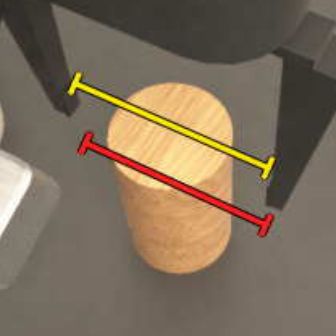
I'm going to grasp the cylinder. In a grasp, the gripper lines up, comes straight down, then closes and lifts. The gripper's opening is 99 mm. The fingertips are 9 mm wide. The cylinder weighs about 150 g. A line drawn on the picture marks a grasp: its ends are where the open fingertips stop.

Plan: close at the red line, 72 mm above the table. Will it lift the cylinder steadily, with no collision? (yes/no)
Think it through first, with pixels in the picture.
Open fingertips: [85, 143] and [265, 225]
Way in: clear.
The fingers overlap it by 29 mm from their tips.
Width at the pads: 55 mm
Once gripped, the pads press on it about 10° from head-on.
Weight: about 150 g
Center of mass: [176, 185], 9 mm horizontally from the middle of where it's gripped
The pads can hold that.
Answer: yes
